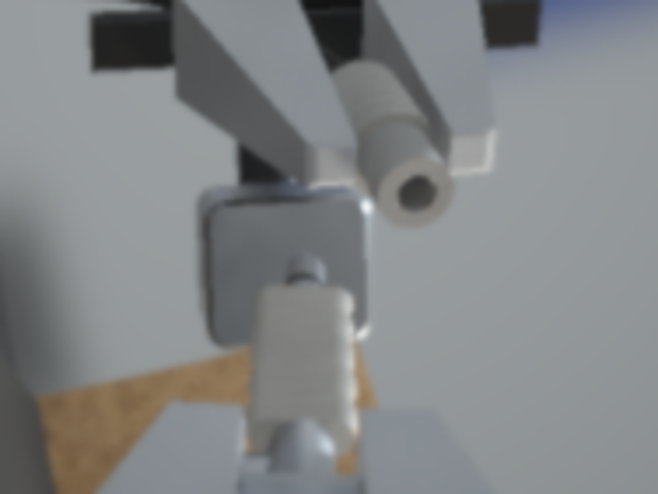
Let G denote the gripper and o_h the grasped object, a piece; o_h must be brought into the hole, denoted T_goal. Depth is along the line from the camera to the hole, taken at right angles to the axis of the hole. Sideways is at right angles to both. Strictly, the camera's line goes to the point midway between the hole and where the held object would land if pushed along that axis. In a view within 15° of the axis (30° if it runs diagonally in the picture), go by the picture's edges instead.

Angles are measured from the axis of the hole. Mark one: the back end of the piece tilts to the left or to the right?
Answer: left
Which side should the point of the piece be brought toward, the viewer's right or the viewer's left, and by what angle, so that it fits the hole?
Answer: The viewer's left, 11°
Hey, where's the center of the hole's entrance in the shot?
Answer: [416, 194]
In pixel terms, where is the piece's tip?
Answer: [304, 258]
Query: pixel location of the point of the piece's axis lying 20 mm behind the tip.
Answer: [302, 357]
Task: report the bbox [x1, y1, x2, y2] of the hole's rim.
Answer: [396, 176, 435, 211]
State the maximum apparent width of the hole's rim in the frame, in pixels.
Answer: 41
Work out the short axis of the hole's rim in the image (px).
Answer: 33
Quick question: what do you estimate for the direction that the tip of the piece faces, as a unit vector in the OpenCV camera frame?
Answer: [0.04, -0.32, 0.95]
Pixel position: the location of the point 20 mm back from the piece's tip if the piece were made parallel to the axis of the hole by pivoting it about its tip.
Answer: [339, 354]
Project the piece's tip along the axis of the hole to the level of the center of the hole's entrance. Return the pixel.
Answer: [294, 231]
